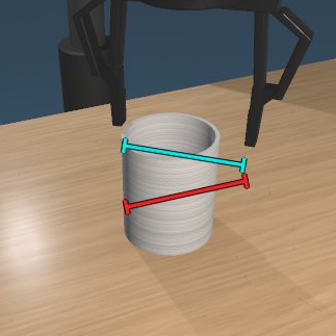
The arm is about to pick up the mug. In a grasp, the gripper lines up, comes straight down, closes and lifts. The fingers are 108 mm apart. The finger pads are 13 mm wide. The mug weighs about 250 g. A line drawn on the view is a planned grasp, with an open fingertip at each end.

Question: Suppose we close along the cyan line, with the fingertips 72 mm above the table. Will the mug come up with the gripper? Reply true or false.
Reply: true
